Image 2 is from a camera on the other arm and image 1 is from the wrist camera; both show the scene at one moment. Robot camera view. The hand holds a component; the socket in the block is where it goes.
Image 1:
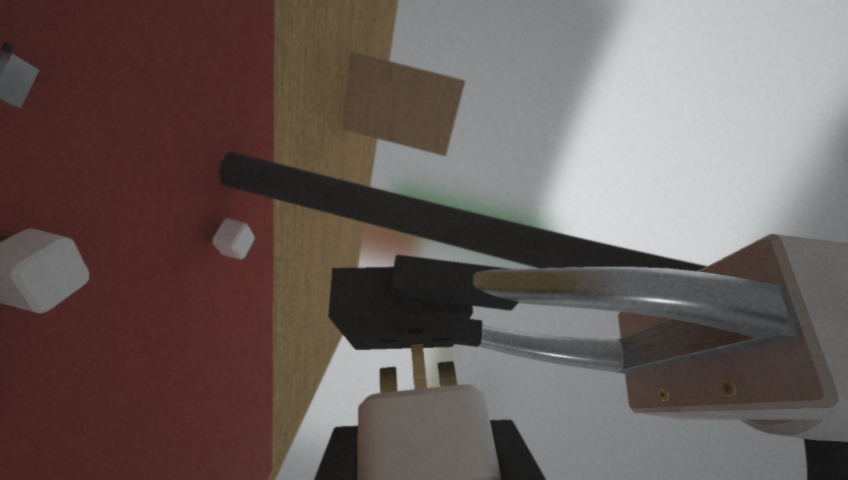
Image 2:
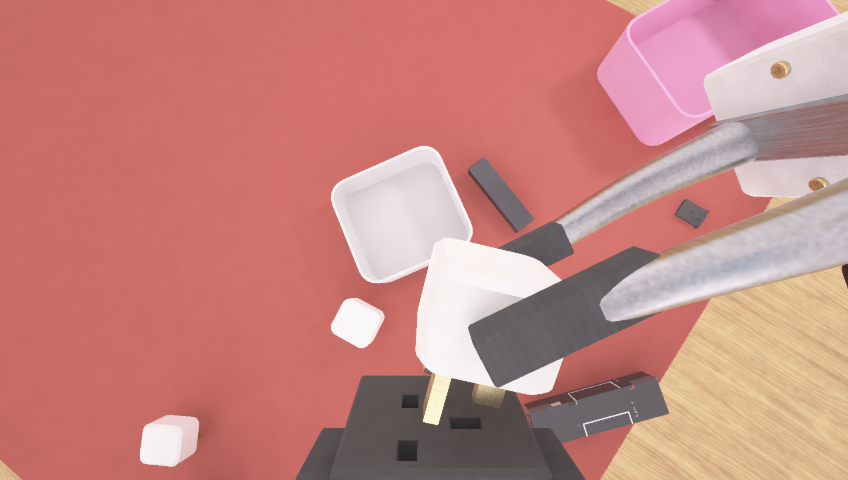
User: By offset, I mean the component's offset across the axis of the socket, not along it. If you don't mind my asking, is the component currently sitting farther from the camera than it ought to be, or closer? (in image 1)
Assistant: closer

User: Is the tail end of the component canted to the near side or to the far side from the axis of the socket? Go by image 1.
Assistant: near side

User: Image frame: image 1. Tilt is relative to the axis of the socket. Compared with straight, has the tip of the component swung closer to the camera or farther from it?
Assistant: farther

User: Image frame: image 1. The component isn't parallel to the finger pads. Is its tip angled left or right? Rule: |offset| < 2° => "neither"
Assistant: left
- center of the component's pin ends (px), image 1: [416, 356]
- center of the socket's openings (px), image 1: [414, 335]
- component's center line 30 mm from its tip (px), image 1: [425, 450]
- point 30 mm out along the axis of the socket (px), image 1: [417, 422]
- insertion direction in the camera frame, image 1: [-0.04, -0.89, 0.45]
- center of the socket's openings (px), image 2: [440, 422]
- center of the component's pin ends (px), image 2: [460, 397]
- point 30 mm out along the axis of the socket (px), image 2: [441, 327]
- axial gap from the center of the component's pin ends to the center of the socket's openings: 8 mm
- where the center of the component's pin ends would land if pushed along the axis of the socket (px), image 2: [460, 423]
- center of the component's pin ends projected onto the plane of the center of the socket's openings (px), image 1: [416, 332]

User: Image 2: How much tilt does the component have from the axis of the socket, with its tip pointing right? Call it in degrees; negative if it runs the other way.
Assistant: -14

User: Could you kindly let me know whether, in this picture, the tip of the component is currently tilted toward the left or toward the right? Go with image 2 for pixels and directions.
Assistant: The tip is tilted toward the left.
